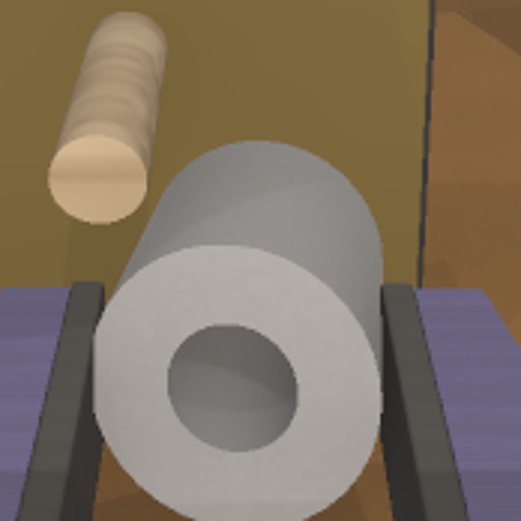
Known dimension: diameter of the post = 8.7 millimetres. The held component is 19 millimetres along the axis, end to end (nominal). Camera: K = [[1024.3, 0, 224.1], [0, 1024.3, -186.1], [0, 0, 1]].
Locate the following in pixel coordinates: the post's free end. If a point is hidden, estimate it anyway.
[97, 180]

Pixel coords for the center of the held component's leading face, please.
[264, 253]

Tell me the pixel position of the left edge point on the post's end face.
[48, 175]

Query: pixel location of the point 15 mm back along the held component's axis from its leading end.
[240, 355]

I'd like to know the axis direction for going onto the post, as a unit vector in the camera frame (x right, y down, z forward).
[0.02, -0.24, 0.97]

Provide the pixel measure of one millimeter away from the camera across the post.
10.0

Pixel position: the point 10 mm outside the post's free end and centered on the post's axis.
[80, 255]

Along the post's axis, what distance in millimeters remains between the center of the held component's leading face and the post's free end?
2.4 mm

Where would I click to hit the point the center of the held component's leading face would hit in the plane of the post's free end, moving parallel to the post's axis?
[263, 236]

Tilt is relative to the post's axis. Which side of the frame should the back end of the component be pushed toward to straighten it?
Right

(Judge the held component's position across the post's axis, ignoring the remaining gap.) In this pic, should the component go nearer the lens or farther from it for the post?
Nearer

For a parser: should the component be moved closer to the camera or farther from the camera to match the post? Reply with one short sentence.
It should be moved closer to the camera.

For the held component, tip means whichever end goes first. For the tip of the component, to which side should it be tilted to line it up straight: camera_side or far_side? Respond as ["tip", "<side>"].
["tip", "camera_side"]

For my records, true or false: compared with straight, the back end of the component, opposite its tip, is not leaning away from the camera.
True

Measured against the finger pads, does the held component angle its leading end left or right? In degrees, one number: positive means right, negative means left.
8
